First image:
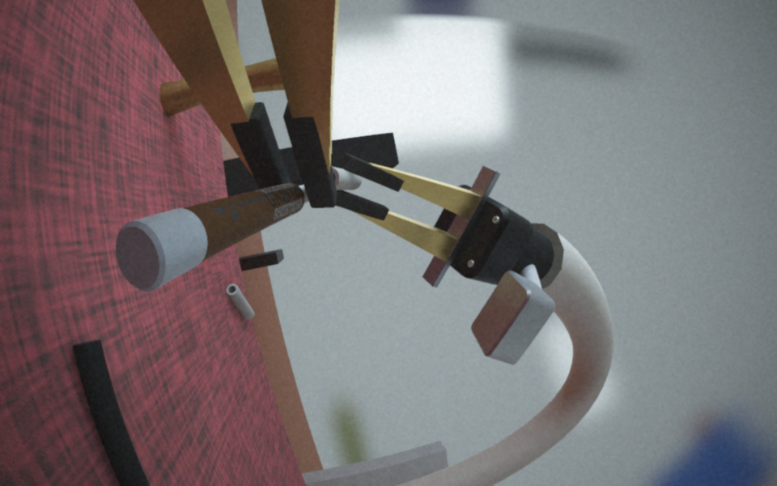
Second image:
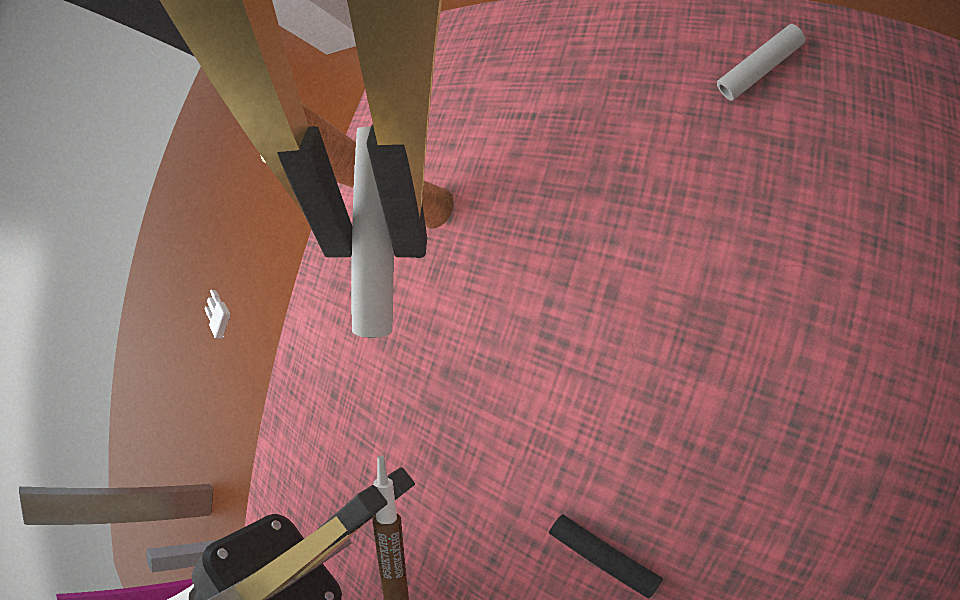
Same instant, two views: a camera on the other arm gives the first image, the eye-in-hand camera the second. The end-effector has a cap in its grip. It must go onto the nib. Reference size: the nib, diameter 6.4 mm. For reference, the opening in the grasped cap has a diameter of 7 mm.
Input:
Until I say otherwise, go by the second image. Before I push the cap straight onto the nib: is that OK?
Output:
No. Tilt the cap's tail end 5° to the far side, pivoting on its leading end. Move the cap 3.7 mm to the near side. Then slide it straight on.
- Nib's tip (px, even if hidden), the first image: x=311, y=191
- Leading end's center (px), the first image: x=328, y=178
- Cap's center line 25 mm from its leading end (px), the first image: x=341, y=179
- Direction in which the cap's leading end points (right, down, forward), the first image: [-0.12, 0.17, -0.98]
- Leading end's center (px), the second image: x=372, y=331
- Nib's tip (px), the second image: x=380, y=456
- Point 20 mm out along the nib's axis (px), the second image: x=376, y=393
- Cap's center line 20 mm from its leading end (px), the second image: x=372, y=257
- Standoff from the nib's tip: 36.2 mm
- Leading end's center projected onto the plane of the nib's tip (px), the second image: x=379, y=450
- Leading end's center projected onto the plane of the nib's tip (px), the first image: x=304, y=183
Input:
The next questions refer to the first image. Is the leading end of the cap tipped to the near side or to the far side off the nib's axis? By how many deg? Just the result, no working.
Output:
2° to the far side
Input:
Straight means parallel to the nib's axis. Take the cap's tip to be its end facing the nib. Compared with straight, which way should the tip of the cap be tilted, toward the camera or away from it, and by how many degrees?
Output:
Toward the camera, 2°
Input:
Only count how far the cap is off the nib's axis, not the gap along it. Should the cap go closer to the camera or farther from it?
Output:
Closer
